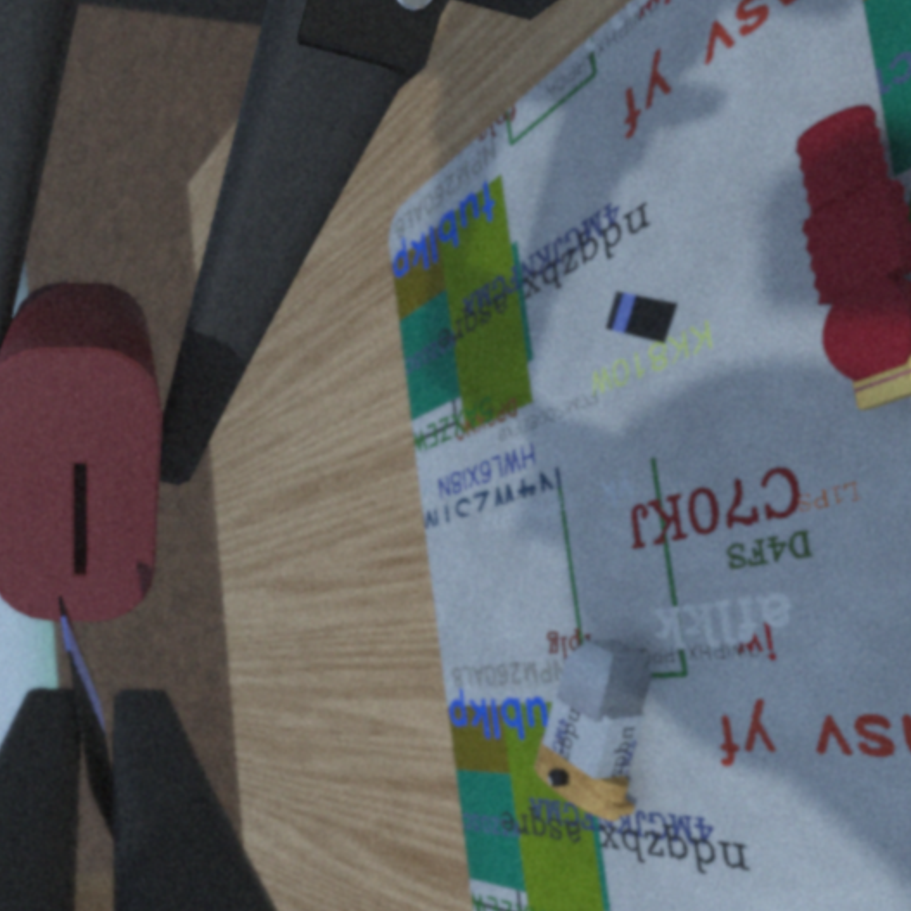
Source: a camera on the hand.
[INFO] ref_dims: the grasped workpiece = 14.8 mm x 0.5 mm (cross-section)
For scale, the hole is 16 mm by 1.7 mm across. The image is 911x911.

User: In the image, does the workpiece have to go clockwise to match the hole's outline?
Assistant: Yes.
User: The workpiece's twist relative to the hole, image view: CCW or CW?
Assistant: CCW
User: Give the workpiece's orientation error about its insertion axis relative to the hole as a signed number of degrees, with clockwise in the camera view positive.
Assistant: -17°
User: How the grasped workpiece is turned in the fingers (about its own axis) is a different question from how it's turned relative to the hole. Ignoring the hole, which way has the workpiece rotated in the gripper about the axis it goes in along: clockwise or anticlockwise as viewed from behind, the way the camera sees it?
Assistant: anticlockwise
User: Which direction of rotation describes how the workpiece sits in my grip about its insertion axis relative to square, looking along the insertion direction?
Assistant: Counterclockwise
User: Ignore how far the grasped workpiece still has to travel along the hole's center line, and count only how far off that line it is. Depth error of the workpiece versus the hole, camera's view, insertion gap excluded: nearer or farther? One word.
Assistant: farther
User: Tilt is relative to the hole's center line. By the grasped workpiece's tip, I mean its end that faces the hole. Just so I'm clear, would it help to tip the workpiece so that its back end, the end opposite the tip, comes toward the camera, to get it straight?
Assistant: Yes
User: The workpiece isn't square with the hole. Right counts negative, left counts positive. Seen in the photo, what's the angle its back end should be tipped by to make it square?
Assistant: 8°
